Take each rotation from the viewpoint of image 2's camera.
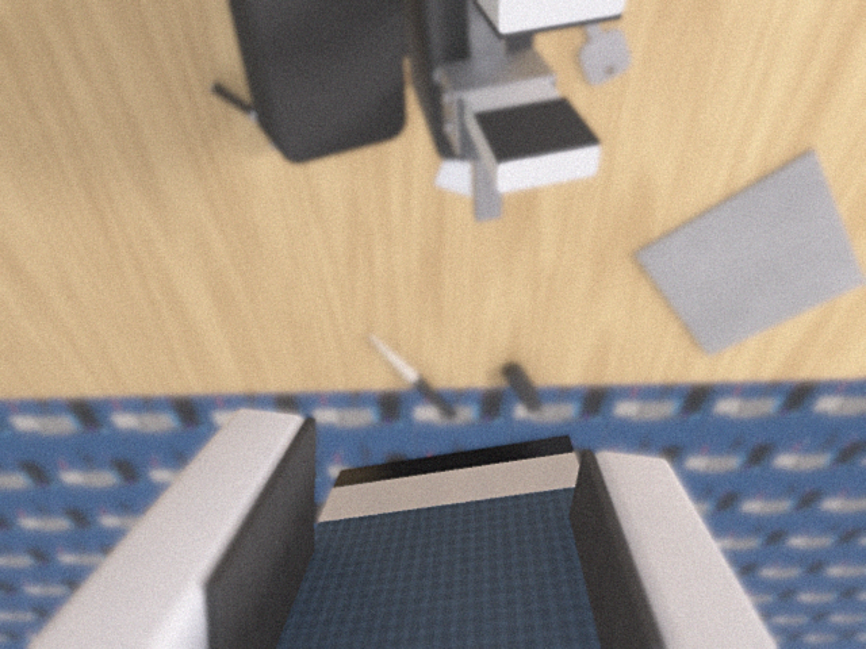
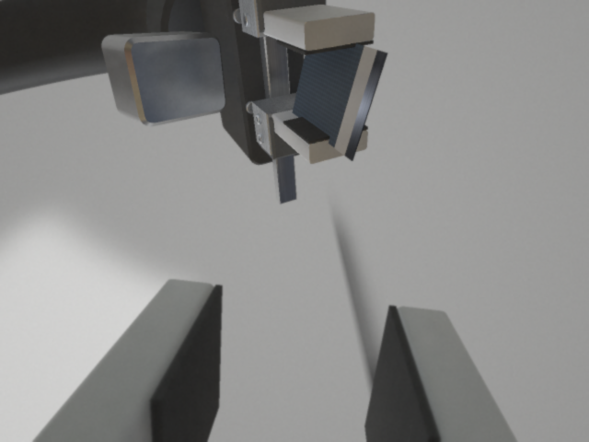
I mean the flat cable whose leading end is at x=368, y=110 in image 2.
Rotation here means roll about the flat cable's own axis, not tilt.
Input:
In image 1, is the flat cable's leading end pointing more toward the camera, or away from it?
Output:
away
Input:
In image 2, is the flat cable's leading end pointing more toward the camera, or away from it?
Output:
toward
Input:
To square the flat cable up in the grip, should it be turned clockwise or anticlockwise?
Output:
anticlockwise
